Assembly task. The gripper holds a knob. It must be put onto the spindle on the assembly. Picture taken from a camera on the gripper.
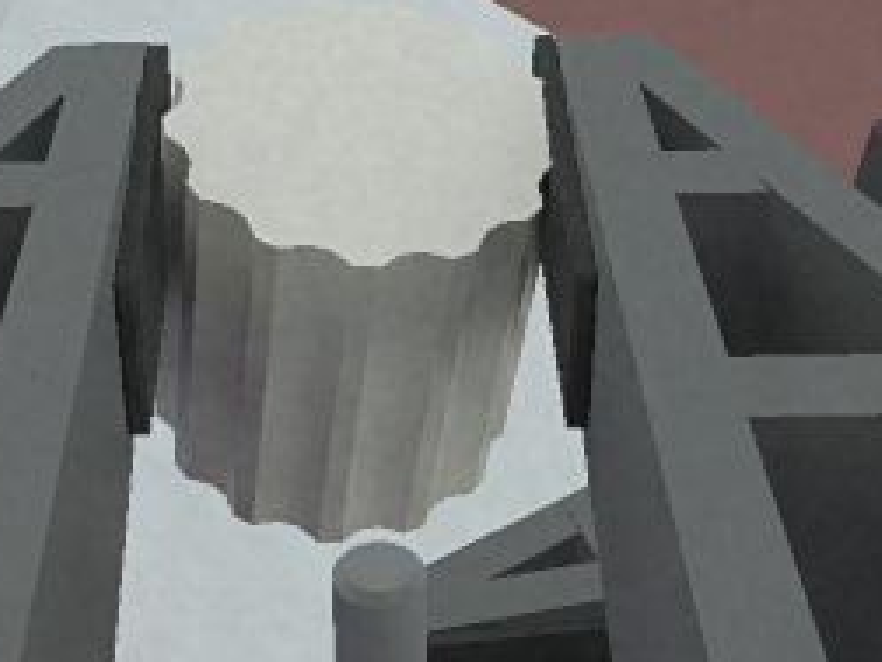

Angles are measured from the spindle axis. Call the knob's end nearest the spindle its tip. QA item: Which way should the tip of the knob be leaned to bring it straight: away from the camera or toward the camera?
The tip should be leaned 10.8° toward the camera.
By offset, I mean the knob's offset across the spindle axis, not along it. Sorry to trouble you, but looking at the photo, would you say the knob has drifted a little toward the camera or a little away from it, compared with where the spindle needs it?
toward
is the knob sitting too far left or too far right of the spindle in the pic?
too far left
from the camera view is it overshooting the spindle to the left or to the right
to the left
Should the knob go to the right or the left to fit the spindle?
It should go to the right.
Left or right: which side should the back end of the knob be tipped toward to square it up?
Left
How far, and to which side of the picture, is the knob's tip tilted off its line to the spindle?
5.9° to the left
